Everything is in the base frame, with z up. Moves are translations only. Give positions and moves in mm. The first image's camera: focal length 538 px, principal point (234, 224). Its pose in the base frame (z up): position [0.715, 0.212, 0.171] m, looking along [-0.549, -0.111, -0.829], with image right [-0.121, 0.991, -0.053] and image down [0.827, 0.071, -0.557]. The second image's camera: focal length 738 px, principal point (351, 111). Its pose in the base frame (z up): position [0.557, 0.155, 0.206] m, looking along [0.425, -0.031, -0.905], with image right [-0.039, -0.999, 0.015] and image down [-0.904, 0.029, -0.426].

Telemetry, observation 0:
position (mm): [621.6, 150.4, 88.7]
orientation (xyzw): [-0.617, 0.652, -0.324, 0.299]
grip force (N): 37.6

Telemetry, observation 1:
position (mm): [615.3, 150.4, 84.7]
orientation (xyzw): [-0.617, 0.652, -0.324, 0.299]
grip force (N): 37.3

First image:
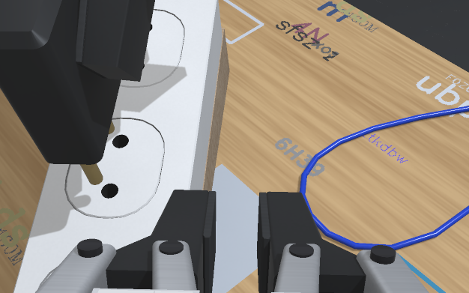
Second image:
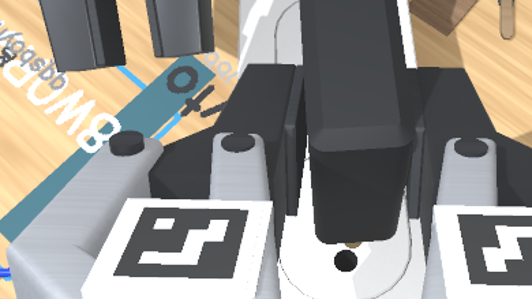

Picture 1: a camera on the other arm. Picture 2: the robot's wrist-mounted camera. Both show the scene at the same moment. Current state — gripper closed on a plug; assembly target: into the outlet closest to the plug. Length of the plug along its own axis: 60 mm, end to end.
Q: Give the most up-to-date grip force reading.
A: 37.3 N

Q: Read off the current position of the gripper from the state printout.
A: [615.3, 150.4, 84.7]

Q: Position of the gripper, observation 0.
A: [621.6, 150.4, 88.7]

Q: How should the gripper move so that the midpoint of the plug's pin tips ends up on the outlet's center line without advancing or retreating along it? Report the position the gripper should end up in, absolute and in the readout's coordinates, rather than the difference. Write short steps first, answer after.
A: Now at [615.3, 150.4, 84.7]
Move by [-1.6, 1.4, 0.2]
x: 615.3 - 1.6 = 613.7
y: 150.4 + 1.4 = 151.8
z: 84.7 + 0.2 = 84.9
Final answer: [613.7, 151.8, 84.9]
